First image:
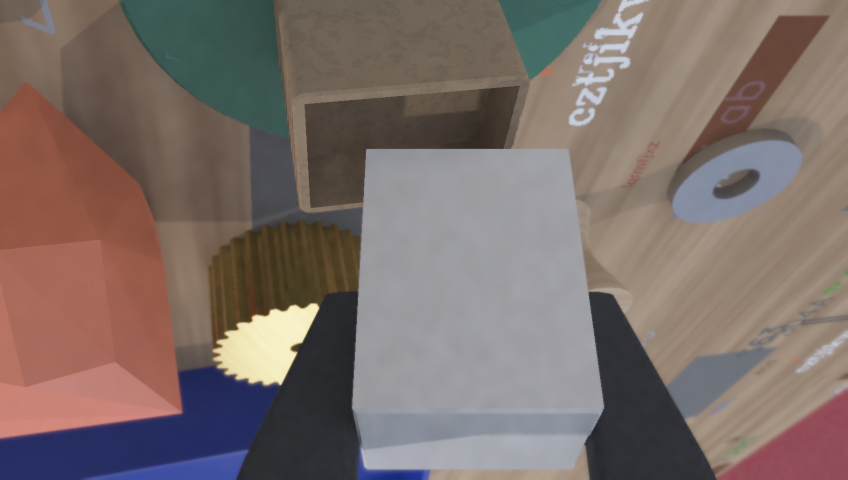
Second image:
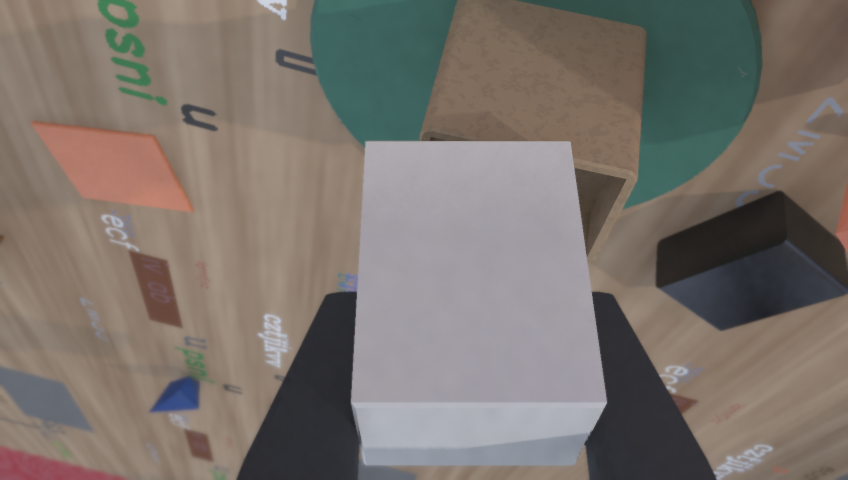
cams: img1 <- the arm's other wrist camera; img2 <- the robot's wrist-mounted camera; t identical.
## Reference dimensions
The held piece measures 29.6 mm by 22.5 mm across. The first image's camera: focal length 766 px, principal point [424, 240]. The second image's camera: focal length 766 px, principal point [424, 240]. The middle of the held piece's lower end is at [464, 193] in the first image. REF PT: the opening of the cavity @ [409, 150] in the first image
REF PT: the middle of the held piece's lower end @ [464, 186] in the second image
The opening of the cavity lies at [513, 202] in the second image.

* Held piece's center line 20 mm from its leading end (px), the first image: [468, 303]
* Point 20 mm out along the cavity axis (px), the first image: [436, 259]
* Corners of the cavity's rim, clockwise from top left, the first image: [304, 104], [520, 85], [493, 187], [310, 208]
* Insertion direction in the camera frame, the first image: [-0.20, -0.82, 0.54]
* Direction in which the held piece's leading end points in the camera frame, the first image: [0.00, -0.83, 0.56]
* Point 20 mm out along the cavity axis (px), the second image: [495, 305]
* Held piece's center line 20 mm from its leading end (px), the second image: [468, 297]
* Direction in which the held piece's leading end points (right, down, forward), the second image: [0.00, -0.83, 0.56]
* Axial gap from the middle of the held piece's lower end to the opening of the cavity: 4.2 mm
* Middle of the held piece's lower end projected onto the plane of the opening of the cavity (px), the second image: [469, 166]
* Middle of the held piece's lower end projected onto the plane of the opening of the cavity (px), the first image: [458, 173]

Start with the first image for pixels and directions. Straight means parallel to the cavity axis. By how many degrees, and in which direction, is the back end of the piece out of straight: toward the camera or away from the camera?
2°, toward the camera

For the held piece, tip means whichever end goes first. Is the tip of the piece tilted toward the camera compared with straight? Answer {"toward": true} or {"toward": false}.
{"toward": false}

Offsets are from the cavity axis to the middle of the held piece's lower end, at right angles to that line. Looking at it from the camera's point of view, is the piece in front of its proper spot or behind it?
behind

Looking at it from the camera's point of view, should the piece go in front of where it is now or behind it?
front

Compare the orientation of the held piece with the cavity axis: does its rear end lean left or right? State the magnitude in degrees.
11° left

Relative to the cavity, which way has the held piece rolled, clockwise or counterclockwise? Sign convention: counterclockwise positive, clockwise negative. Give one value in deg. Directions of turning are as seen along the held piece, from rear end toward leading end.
5

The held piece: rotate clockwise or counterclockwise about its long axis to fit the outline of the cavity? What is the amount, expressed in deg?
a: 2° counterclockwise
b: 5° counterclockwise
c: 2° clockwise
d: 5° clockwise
d

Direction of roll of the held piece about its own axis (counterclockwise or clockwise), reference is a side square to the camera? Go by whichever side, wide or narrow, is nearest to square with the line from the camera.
Clockwise

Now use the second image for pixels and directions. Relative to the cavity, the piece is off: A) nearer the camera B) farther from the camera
A
